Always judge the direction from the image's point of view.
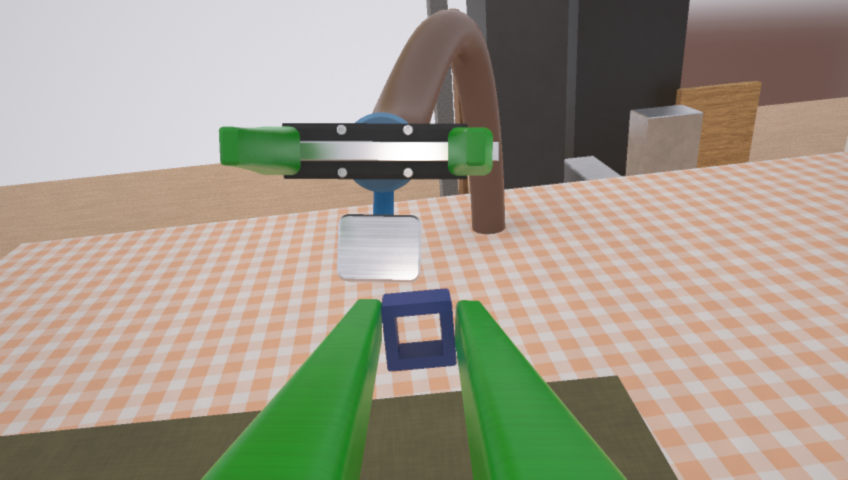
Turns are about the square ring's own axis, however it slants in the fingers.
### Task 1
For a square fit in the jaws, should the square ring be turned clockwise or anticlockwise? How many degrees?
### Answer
6° clockwise
